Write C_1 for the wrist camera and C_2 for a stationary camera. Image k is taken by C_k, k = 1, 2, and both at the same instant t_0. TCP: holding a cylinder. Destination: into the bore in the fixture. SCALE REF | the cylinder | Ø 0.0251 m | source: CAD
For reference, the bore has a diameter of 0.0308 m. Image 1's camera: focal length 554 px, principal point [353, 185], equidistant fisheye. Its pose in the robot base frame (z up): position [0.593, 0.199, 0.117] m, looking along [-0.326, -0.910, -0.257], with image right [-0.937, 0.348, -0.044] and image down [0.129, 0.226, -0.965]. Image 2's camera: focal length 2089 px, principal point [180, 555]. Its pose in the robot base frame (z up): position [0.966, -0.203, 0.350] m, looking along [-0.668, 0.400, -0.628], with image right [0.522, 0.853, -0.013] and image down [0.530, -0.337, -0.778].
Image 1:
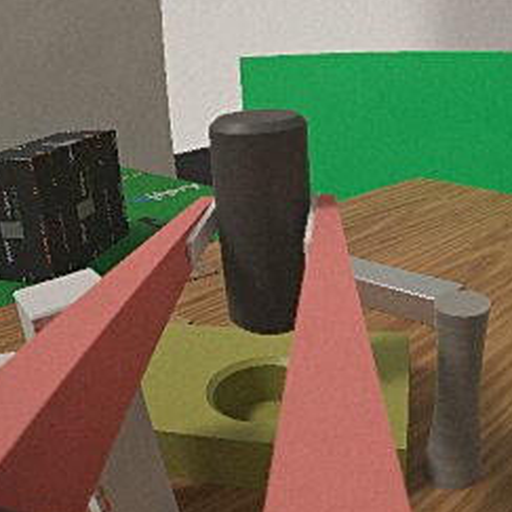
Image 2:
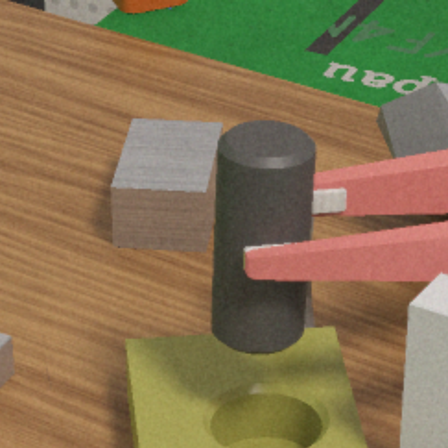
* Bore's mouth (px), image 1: [261, 386]
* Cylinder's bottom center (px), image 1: [273, 315]
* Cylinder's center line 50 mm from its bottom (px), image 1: [259, 143]
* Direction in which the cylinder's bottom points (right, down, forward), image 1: [0.02, 0.95, 0.30]
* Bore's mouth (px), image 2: [266, 418]
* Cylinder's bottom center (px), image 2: [257, 333]
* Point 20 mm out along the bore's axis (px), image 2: [267, 357]
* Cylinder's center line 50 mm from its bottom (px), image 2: [265, 164]
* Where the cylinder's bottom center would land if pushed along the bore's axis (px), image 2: [256, 407]
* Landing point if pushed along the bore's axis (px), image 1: [281, 383]
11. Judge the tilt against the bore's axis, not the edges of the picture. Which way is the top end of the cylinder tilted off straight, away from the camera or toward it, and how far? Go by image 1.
Toward the camera, 3 degrees
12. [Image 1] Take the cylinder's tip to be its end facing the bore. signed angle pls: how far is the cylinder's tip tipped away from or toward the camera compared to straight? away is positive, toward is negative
+3°
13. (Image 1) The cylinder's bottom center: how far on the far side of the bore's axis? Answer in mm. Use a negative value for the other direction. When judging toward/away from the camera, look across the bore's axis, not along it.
0.2
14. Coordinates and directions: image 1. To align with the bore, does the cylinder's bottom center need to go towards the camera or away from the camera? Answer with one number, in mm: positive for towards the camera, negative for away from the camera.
0.2
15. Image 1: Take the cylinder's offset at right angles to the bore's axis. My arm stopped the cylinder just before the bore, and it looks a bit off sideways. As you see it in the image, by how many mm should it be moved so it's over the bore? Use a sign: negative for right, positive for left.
+6.1 mm
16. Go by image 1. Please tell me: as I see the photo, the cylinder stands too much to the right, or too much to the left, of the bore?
Too much to the right
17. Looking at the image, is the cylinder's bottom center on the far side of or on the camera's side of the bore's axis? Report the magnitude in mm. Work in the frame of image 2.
Far side, 5.4 mm
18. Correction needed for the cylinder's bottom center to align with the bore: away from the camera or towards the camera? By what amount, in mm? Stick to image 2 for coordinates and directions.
Towards, 5.4 mm
